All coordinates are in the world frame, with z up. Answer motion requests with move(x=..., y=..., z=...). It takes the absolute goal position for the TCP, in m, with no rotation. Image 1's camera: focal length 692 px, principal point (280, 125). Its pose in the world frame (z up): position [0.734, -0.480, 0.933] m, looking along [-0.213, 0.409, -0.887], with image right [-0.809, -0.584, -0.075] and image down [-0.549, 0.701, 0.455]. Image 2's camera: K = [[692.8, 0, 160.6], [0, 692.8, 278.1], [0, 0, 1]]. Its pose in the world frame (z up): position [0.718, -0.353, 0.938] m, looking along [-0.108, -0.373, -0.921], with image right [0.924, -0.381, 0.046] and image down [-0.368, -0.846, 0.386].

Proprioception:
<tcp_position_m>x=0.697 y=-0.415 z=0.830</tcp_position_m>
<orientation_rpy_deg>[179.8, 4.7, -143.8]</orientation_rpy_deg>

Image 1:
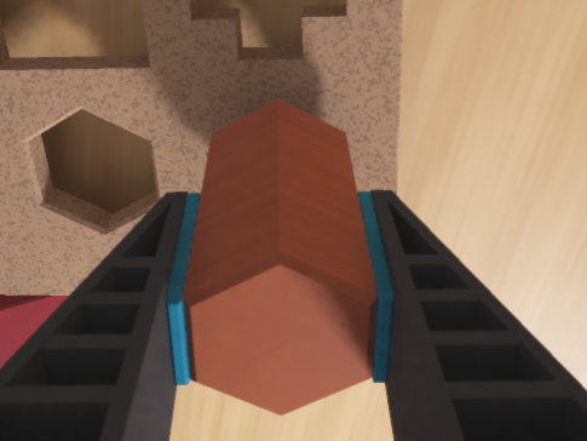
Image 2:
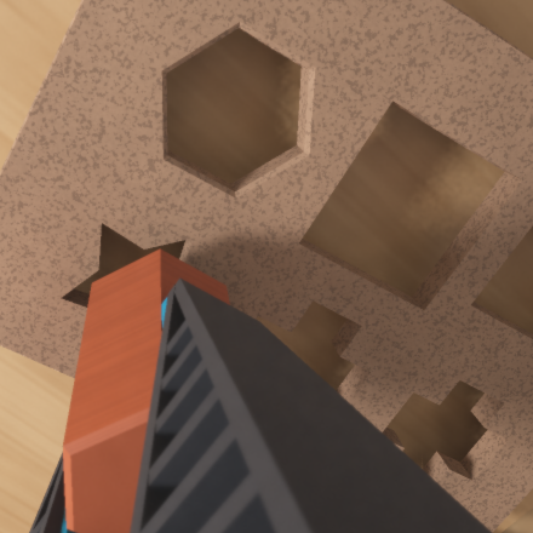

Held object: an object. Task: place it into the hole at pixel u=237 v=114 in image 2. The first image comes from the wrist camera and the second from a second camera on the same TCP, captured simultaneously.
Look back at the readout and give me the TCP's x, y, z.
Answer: x=0.697 y=-0.415 z=0.830
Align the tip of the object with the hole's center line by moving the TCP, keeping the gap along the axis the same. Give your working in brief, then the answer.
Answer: Now at x=0.697 y=-0.415 z=0.830
Move by x=0.031 y=0.032 z=0.000
x: 0.697 + 0.031 = 0.728
y: -0.415 + 0.032 = -0.383
z: 0.830 + 0.000 = 0.830
Answer: move(x=0.728, y=-0.383, z=0.830)
